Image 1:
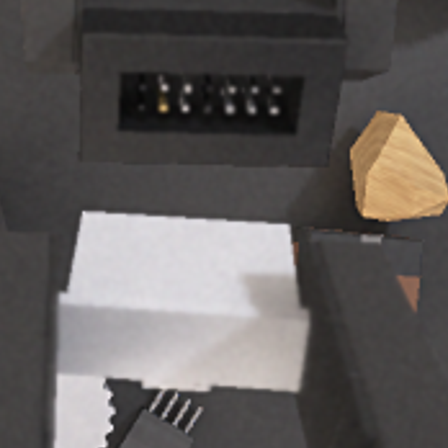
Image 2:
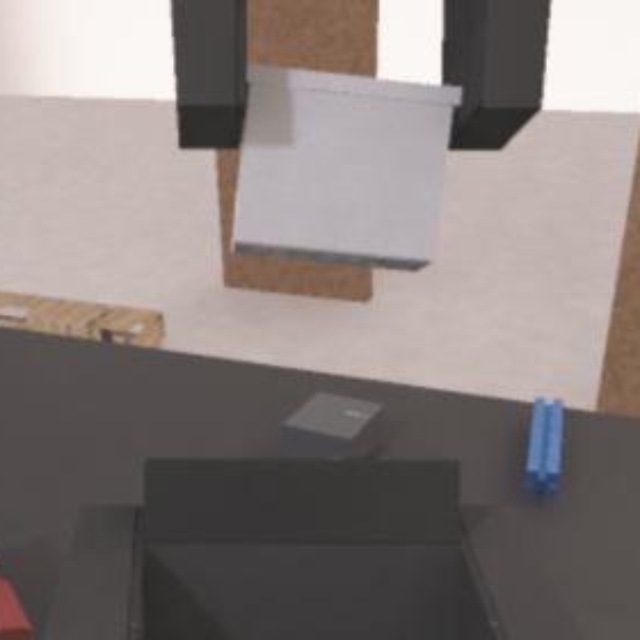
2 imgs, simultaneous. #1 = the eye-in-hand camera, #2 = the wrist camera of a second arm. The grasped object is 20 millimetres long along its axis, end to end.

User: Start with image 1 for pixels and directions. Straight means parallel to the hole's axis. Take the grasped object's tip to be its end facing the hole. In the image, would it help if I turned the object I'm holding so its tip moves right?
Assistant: No
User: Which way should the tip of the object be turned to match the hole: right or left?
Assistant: Left
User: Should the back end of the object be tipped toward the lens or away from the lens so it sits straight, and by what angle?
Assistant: Away from the lens, 4.0°
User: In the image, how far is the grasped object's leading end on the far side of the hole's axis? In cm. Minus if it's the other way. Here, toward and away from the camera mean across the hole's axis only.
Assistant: +0.55
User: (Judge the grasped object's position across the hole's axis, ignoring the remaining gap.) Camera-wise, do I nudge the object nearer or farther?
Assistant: nearer
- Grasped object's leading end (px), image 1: (183, 248)
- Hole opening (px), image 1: (209, 104)
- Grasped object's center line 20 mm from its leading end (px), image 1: (179, 346)
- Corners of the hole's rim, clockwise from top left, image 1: (120, 71), (305, 76), (296, 135), (117, 131)
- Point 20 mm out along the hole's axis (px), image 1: (225, 180)
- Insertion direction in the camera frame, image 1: [-0.01, -0.56, 0.83]
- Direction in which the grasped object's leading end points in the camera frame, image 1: [0.09, -0.51, 0.86]
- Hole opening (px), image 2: (293, 458)
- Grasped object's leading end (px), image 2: (329, 258)
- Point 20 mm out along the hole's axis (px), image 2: (295, 287)
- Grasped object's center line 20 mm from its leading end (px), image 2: (347, 89)
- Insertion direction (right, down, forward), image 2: [0.00, 1.00, 0.07]
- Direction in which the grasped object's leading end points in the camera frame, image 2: [-0.10, 0.99, 0.12]
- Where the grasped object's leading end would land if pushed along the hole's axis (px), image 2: (327, 458)
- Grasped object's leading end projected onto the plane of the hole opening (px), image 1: (169, 147)
